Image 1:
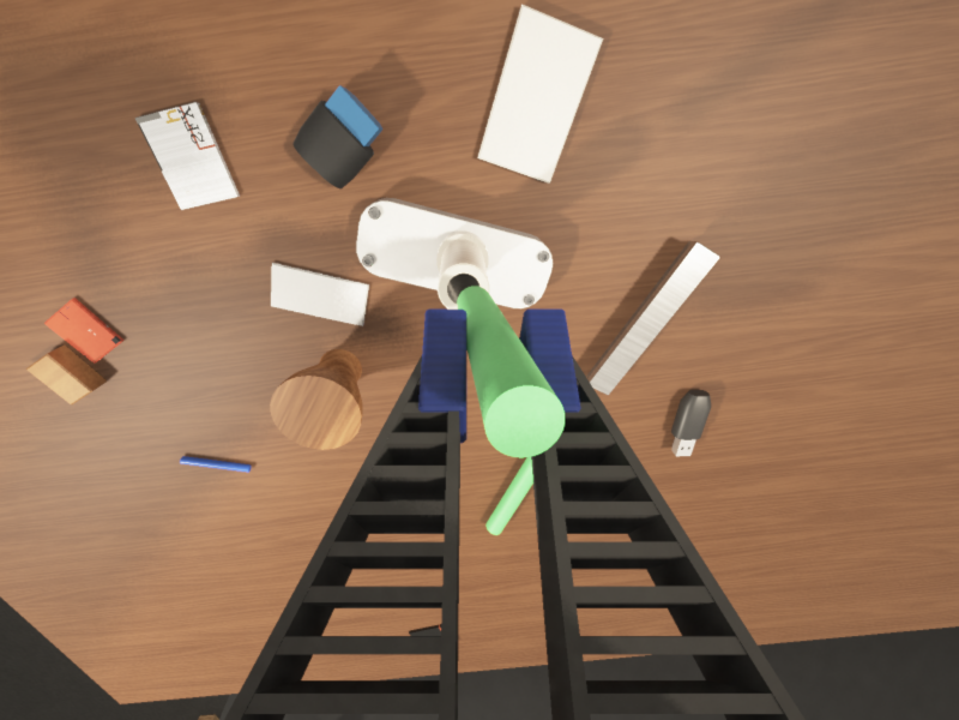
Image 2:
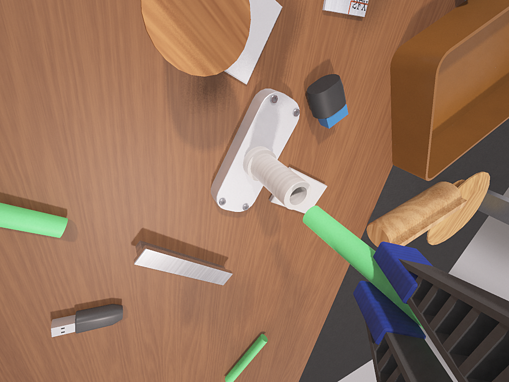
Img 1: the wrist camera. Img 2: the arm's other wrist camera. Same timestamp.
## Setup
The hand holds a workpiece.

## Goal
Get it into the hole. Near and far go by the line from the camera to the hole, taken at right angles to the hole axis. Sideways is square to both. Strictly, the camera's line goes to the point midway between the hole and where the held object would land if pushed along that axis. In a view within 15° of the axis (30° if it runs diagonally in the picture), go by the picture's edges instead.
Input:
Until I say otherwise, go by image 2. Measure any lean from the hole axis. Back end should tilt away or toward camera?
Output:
toward
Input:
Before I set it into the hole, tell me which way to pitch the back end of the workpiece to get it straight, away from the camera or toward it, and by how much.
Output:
Toward the camera by 8°
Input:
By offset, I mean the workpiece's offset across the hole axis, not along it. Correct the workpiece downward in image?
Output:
No
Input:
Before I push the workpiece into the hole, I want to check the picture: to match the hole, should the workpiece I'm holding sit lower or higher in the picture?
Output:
higher
